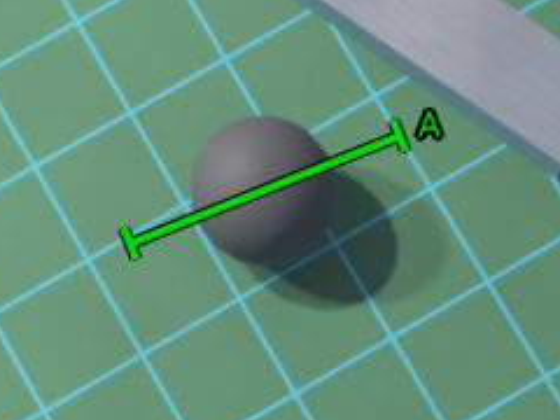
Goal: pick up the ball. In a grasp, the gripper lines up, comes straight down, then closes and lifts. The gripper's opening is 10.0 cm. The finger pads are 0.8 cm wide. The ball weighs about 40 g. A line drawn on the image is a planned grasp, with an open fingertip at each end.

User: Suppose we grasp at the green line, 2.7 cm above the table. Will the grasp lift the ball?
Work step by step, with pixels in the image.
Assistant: Open fingertips: (130, 243) and (399, 135)
Way in: clear.
The fingers overlap it by 2.4 cm from their tips.
Width at the pads: 4.9 cm
Once gripped, the pads press on it about 10° from head-on.
Weight: about 40 g
Center of mass: (264, 191), 0.1 cm horizontally from the middle of where it's gripped
The pads can hold that.
Answer: Yes.
